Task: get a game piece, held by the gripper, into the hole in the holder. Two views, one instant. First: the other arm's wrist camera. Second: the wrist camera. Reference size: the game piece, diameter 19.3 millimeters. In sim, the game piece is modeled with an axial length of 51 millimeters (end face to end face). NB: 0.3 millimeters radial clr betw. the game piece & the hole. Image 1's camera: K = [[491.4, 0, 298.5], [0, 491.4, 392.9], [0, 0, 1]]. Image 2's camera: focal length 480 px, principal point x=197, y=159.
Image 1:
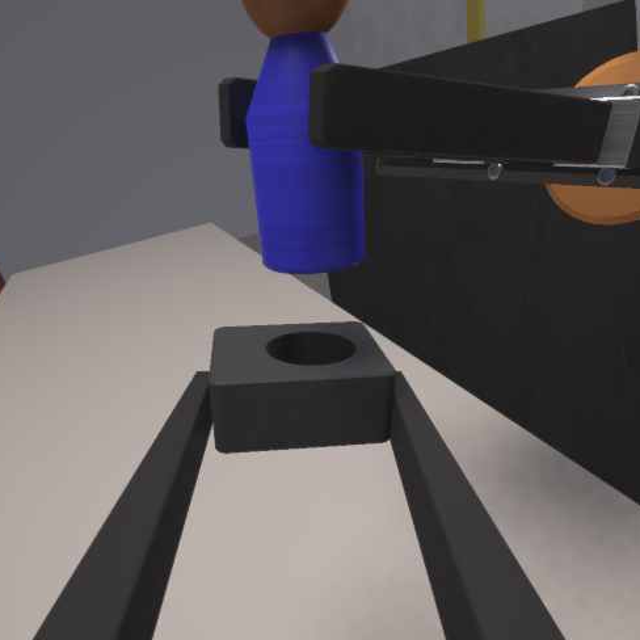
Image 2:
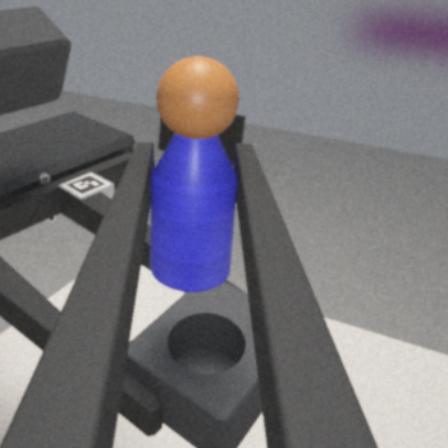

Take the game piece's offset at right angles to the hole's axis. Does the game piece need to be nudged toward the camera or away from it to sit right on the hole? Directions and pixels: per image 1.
Away from it
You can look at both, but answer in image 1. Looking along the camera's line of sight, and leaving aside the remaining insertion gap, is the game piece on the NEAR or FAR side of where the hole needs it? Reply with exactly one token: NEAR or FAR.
NEAR
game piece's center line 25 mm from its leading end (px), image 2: x=194, y=174
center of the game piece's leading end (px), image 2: x=190, y=268
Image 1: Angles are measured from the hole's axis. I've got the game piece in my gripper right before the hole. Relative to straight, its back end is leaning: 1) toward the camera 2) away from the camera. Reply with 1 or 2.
1
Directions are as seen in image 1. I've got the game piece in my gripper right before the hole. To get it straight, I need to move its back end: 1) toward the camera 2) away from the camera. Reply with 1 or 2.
2
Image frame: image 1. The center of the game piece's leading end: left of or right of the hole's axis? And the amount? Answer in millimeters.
0.4 mm right
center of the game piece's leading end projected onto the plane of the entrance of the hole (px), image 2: x=189, y=329
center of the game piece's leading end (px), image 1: x=313, y=260
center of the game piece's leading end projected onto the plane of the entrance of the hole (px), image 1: x=312, y=357
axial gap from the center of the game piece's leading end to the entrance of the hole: 20.1 mm
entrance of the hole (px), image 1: x=310, y=347
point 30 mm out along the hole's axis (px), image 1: x=311, y=201
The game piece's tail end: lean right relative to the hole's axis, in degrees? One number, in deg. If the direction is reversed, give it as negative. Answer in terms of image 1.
-4
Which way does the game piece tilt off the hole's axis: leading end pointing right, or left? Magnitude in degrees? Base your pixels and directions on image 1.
4° right
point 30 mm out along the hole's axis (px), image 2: x=209, y=245
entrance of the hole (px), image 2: x=206, y=341
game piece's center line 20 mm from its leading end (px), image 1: x=305, y=143
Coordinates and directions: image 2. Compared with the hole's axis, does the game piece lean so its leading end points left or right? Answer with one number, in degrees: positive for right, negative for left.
-1
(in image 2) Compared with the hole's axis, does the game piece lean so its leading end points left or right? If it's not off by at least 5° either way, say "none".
none
